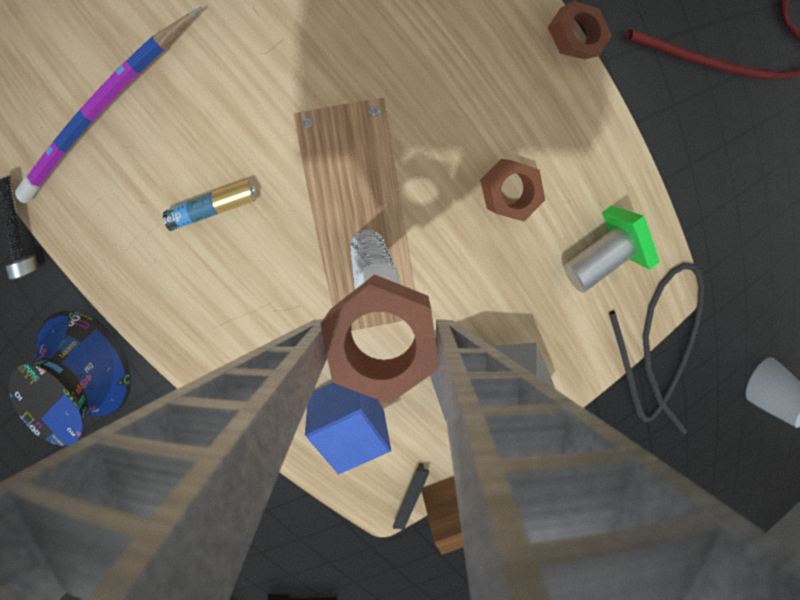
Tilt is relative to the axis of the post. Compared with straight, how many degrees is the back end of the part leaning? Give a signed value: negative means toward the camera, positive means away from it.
-10°
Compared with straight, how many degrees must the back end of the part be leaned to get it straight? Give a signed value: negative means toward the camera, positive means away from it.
+10°
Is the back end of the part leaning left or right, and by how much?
Left, 7°
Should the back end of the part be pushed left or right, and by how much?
Right, 7°
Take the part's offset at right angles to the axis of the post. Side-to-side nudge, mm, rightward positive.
1.6 mm
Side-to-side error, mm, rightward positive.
-1.6 mm
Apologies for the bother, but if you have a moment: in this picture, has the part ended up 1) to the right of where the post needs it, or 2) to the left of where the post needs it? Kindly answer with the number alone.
2
